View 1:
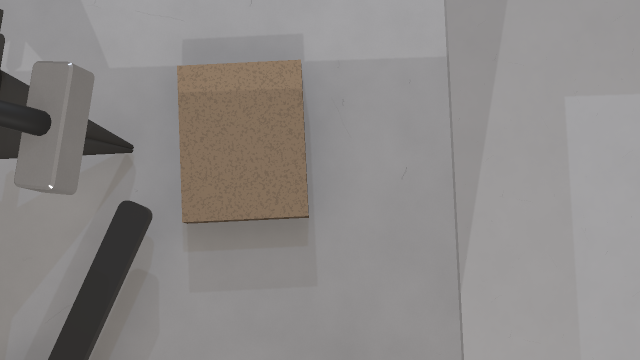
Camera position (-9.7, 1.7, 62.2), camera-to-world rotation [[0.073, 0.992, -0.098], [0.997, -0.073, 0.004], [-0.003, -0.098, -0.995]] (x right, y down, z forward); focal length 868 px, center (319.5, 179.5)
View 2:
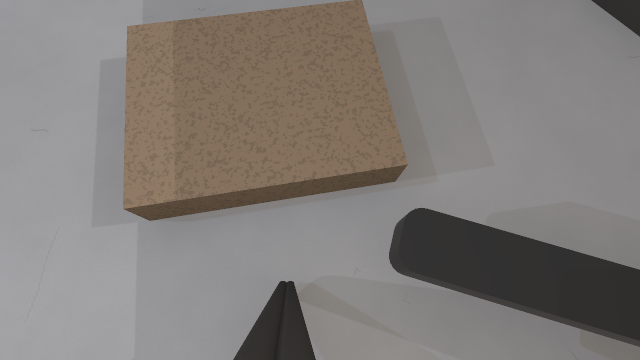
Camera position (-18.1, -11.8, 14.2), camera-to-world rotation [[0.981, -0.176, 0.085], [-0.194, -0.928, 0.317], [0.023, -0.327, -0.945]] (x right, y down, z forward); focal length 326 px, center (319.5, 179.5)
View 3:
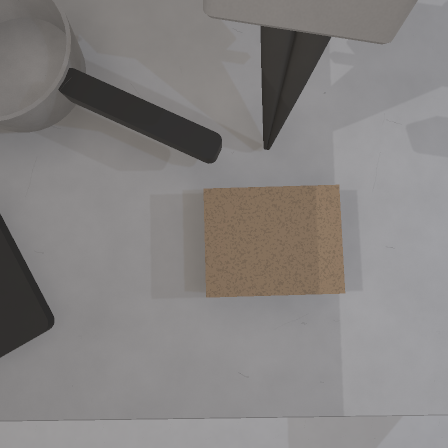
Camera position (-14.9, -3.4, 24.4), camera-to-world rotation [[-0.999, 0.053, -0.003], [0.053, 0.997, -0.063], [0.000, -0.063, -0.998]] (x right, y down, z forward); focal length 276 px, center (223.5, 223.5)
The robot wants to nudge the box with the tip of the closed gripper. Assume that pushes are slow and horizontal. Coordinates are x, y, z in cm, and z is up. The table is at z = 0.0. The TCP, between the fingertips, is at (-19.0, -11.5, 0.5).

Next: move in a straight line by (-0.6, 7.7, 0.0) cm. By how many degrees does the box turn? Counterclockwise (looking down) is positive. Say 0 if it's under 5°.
-12

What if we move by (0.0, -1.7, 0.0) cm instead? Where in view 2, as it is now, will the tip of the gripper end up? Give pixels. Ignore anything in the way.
(294, 334)

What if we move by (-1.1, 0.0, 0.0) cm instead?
(260, 294)

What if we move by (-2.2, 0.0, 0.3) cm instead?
(231, 300)

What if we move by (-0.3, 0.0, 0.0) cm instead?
(280, 290)
